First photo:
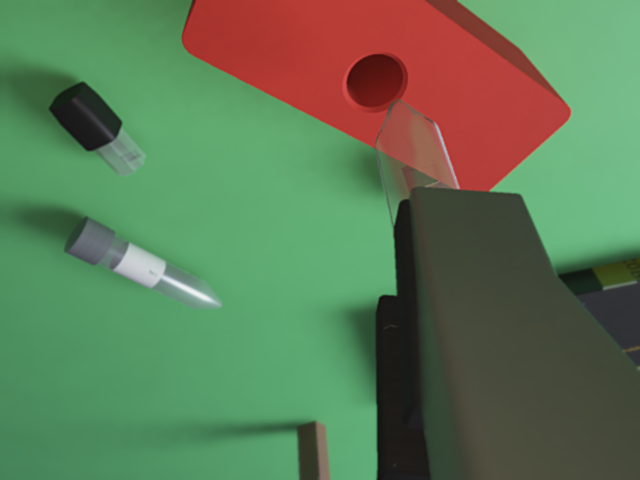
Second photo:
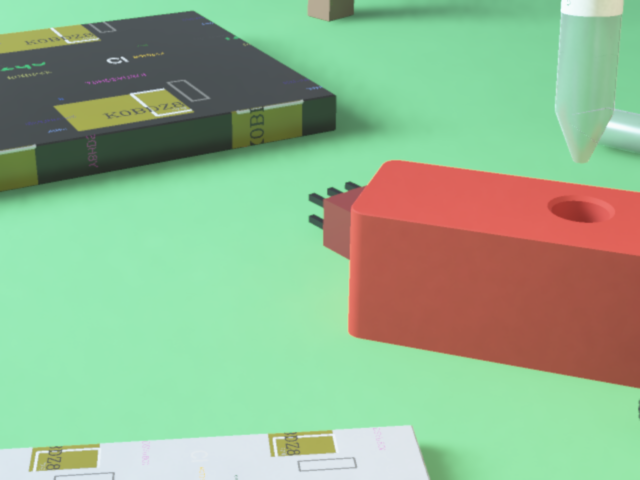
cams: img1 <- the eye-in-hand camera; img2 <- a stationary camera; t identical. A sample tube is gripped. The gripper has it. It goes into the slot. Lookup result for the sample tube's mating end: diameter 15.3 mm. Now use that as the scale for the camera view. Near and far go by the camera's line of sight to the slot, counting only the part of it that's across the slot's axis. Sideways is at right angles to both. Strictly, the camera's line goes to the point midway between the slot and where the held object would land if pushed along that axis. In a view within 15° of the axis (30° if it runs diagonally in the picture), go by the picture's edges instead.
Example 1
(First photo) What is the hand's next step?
Swing the sample tube's back end 3° right and 6° towards the camera, pivoting on its tip. Shift the sample tube 4 mm left and 1 mm away from the camera. Then slide it straight in.
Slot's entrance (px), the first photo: (375, 83)
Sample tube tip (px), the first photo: (397, 105)
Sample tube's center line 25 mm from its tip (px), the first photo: (416, 176)
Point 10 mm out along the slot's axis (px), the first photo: (381, 102)
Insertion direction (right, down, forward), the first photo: [-0.08, -0.73, 0.68]
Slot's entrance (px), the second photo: (581, 208)
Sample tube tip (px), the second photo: (580, 161)
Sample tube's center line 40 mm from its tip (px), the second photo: (591, 10)
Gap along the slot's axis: 15 mm
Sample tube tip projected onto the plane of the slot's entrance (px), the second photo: (574, 212)
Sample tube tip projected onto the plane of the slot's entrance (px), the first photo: (386, 76)
